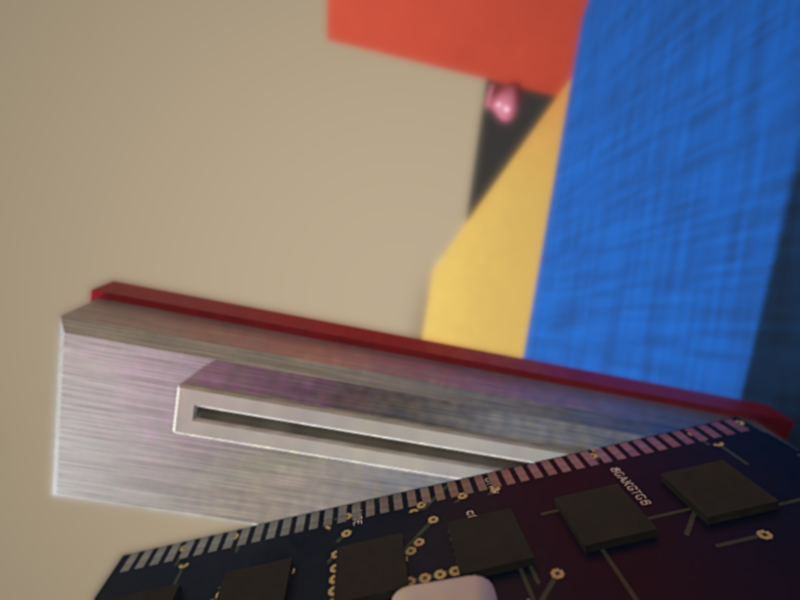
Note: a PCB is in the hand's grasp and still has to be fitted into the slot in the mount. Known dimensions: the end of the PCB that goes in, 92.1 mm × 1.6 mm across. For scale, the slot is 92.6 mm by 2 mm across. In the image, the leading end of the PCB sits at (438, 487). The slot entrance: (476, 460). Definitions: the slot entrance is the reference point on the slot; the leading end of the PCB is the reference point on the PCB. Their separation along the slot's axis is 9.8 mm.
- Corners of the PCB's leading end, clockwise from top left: (139, 550), (723, 418), (724, 428), (142, 559)
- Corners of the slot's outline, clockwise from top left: (208, 409), (720, 495), (716, 505), (207, 421)
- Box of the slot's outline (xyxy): [207, 409, 720, 505]
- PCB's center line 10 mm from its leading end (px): (450, 534)
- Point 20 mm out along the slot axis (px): (507, 549)
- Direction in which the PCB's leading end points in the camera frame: [-0.08, -0.21, 0.97]
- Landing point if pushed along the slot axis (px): (431, 451)
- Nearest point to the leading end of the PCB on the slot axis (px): (489, 498)

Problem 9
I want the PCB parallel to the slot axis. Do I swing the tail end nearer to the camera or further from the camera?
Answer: Further

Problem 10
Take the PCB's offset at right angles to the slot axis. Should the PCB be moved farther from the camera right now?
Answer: Yes

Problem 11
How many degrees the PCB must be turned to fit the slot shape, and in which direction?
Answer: 23° clockwise

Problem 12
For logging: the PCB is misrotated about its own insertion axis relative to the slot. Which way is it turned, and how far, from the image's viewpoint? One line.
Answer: counterclockwise 23 degrees
